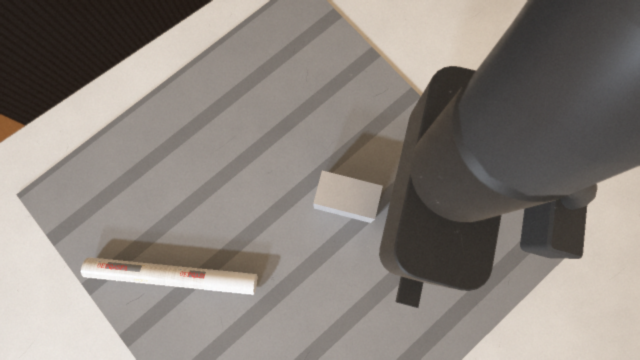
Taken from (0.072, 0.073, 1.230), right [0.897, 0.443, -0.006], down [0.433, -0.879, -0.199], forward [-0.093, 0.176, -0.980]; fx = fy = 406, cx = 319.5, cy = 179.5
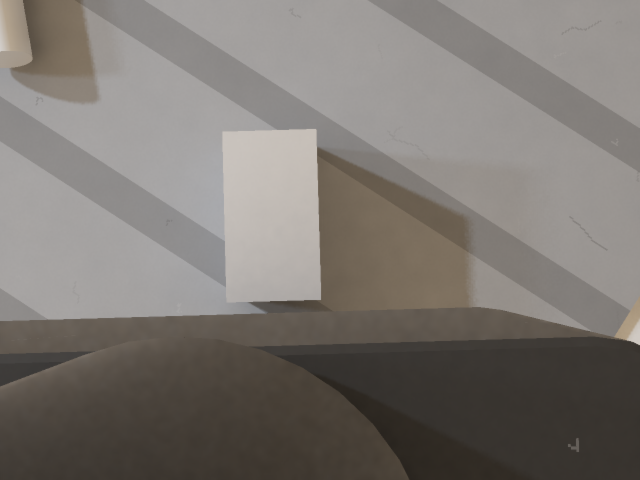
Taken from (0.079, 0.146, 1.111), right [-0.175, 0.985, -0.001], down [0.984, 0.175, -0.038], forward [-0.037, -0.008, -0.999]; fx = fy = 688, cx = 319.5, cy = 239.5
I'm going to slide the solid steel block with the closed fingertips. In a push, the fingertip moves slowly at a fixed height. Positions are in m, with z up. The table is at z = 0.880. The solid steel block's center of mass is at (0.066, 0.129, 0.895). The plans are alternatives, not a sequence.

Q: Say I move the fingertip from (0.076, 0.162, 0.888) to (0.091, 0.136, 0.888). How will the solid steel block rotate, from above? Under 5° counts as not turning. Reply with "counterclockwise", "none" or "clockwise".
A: clockwise

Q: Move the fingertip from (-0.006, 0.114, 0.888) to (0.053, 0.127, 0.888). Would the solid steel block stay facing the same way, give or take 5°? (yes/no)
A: yes

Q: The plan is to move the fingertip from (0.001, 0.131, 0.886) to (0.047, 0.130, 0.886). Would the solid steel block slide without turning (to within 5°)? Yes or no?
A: Yes

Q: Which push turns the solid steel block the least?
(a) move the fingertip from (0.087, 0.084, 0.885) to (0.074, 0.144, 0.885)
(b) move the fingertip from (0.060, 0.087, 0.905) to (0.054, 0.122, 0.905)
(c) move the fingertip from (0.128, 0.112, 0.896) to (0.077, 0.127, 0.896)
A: (c)

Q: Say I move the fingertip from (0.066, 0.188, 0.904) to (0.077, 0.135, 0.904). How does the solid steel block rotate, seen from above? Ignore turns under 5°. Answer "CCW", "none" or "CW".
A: CW

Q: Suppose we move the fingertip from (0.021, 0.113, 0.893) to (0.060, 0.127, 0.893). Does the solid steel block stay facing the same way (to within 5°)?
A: Yes
